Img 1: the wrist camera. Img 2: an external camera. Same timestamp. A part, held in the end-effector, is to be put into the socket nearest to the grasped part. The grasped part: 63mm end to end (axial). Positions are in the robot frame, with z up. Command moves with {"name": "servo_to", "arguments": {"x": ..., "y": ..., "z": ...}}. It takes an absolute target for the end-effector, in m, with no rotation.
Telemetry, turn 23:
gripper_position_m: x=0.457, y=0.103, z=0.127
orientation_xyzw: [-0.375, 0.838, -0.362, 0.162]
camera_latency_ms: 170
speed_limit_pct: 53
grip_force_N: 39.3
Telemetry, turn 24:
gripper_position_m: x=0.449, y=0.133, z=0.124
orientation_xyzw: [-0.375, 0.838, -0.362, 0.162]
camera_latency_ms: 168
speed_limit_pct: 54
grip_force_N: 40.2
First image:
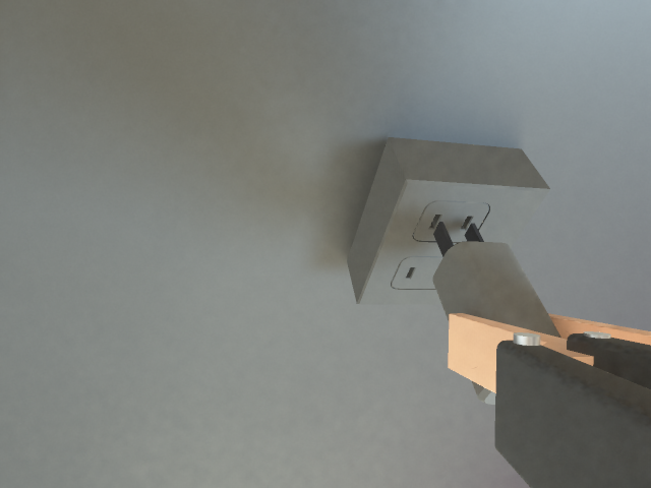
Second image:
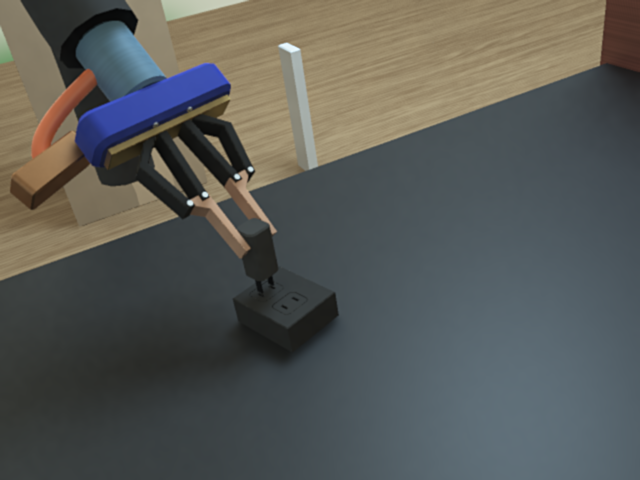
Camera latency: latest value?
168 ms

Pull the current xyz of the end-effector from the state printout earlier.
x=0.449, y=0.133, z=0.124

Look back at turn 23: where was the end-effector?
x=0.457, y=0.103, z=0.127
